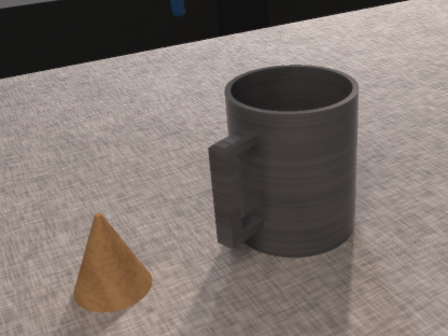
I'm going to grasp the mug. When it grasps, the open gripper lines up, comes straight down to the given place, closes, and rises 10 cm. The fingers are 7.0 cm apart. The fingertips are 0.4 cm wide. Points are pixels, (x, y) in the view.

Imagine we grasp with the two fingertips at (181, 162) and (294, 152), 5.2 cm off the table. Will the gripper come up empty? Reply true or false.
false
